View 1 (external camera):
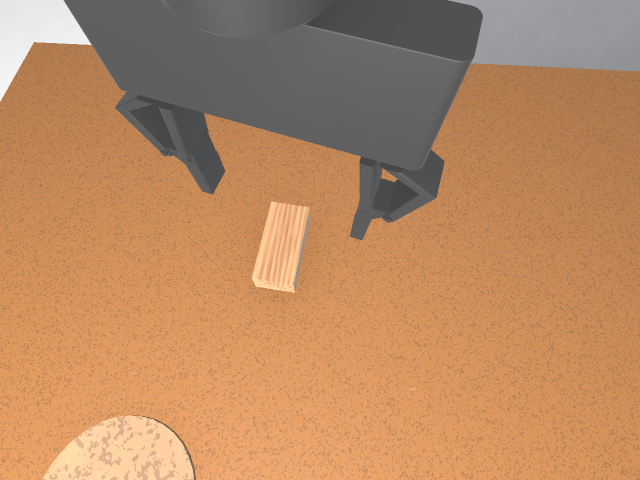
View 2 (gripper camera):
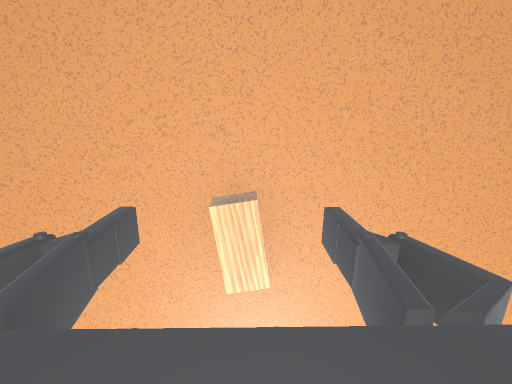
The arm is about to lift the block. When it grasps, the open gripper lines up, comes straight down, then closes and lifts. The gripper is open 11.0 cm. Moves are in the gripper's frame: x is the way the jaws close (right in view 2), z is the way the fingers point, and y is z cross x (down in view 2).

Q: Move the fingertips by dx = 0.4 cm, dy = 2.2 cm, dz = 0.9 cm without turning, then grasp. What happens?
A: The fingers miss it, and close on air.

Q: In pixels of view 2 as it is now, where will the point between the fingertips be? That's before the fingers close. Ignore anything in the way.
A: (238, 250)

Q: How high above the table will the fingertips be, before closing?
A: 2.8 cm
